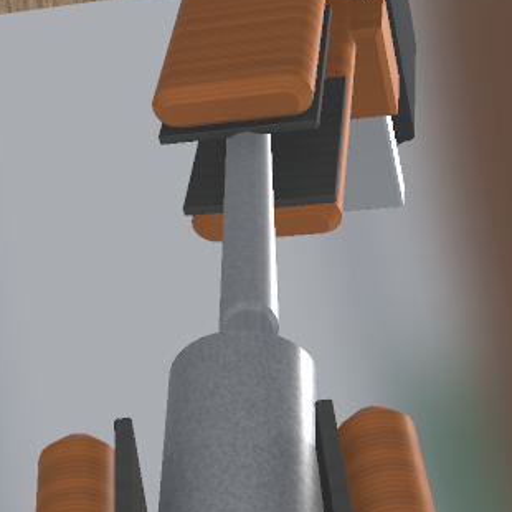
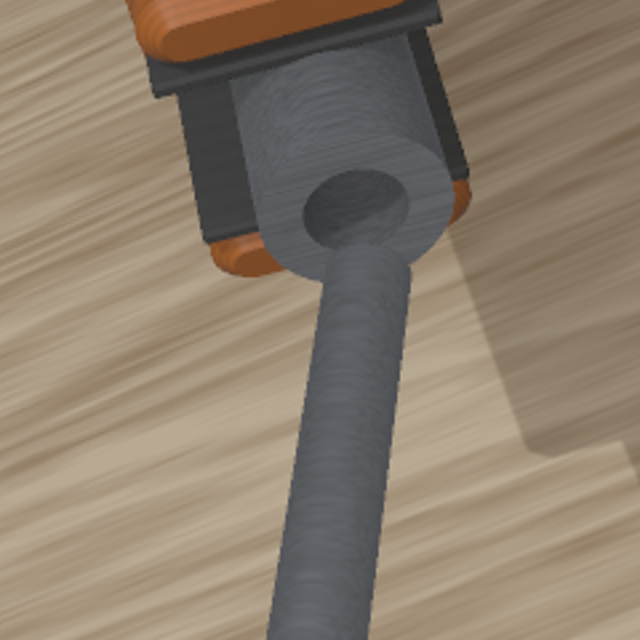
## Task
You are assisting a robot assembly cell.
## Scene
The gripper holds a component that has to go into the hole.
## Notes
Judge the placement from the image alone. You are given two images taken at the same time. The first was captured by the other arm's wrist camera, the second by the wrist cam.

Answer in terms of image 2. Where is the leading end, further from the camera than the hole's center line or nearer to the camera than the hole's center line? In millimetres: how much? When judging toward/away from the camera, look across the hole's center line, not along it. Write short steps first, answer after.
Image 2: leading end at (369, 266), hole at (356, 211)
Image 1: leading end at (248, 330), hole at (243, 380)
Let g be the gap along the axis, d the offset away from image 2's camera, and s the offset to the right in image 2
s ≈ 0.0 mm
In image 2 it looks 3.5 mm out along the axis: 0.67 g + 0.74 d = 3.5
In image 1 it looks 0.3 mm across the axis (right is positive): -1.0 d - 0.06 s = 0.3
Solving: g = 5.6 mm, d = -0.3 mm
=> nearer, 0.3 mm
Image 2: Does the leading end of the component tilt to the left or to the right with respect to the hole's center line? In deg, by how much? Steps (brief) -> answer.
Leading end at (369, 266)
20 mm back along its center line: (331, 538)
If it were straight, that would be at (433, 520)
The difference has a component of 104.0 px to the left
At about 18.86 px/mm, that's 104.0 / 18.86 = 5.5 mm
Its tail end leans asin(5.5 / 20) = 16° that way, so its leading end points to the right
=> right, 16 degrees
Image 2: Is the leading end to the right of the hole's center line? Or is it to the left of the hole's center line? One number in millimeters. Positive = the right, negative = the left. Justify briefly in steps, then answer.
Leading end at (369, 266), hole at (356, 211)
Gap along the axis ≈ 5.6 mm
Pushed straight in, it lands at (354, 207)
Its miss has a component of 0.7 px to the left
Scale that way ≈ 16.2 px/mm
Offset = 0.7 / 16.2 = 0.0 mm
=> 0.0
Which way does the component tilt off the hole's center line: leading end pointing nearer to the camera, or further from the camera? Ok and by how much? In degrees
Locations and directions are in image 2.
nearer, 1 degree
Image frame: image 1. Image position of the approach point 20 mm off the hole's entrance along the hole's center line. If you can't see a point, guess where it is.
(247, 216)
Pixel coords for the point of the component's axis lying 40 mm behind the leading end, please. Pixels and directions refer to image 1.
(248, 147)
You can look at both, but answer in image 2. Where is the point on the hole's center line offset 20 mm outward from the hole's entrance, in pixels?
(415, 446)
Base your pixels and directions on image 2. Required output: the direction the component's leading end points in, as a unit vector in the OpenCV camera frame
[0.18, -0.75, 0.63]
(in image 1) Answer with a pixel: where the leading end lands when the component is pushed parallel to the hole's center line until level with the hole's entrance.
(248, 380)
